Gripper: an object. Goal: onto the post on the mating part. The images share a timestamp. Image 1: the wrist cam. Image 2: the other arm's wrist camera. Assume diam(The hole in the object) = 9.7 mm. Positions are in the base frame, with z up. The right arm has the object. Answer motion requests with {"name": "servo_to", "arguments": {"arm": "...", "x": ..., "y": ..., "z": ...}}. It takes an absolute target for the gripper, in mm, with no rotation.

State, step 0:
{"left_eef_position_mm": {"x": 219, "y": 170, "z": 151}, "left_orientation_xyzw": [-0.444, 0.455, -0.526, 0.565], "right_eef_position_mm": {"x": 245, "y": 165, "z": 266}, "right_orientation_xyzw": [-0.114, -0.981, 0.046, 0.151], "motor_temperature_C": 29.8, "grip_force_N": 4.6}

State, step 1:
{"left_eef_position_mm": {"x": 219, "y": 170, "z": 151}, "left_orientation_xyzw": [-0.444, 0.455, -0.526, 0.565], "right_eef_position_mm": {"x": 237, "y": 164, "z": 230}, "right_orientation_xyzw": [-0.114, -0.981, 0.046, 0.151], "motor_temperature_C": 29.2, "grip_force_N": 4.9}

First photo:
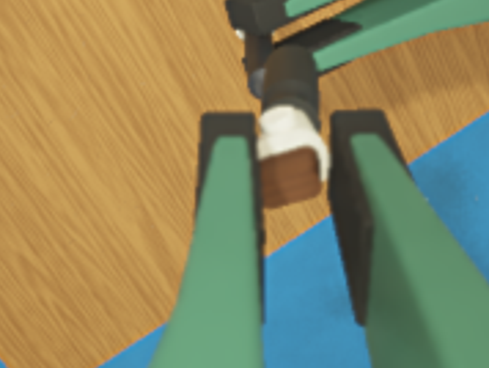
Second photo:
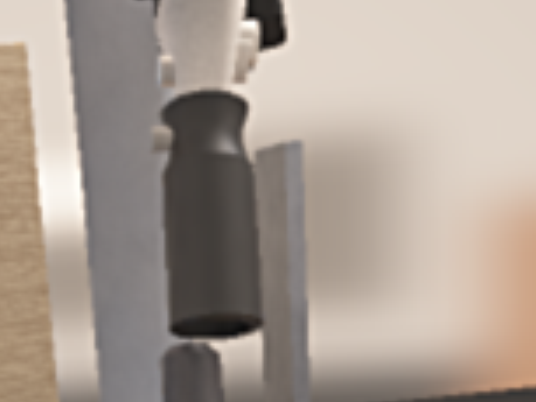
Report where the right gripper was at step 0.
{"x": 245, "y": 165, "z": 266}
